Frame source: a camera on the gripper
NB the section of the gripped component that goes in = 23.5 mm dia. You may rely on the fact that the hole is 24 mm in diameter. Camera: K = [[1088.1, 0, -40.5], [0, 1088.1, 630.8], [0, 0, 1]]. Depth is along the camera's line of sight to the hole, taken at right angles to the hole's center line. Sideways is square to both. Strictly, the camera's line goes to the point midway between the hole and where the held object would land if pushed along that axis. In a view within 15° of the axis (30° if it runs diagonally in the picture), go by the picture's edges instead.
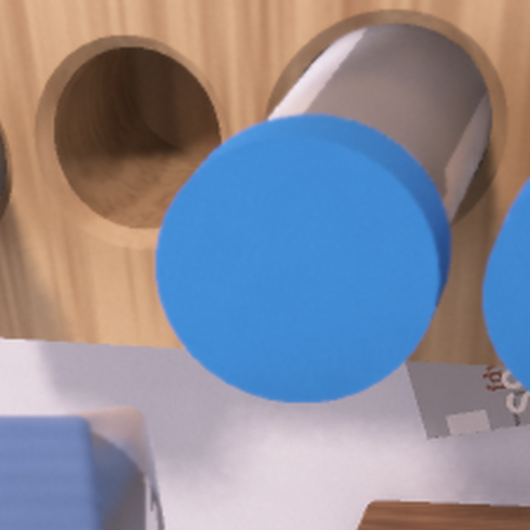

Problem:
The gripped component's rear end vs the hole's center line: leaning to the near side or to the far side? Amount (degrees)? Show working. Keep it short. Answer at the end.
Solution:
If it were straight, the gripped component would be seen about 41° from end-on
It's seen about 34° from end-on
Its rear end leans 41 - 34 = 7° to the near side, so its leading end points to the far side
So: Near side, 7 degrees
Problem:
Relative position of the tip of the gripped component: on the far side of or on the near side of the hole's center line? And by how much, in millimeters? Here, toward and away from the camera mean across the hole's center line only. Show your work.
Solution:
Leading end at [127, 427], hole at [129, 148]
Gap along the axis ≈ 34.5 mm
Pushed straight in, it lands at [221, 292]
Its miss has a component of 47.4 px to the far side
Scale that way ≈ 6.73 px/mm
Offset = 47.4 / 6.73 = 7.0 mm
So: Far side, 7.0 mm
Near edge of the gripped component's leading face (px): [141, 412]
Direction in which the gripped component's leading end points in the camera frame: [0.44, -0.59, 0.68]
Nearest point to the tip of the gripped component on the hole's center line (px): [13, 268]
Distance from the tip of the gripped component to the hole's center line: 23.3 mm
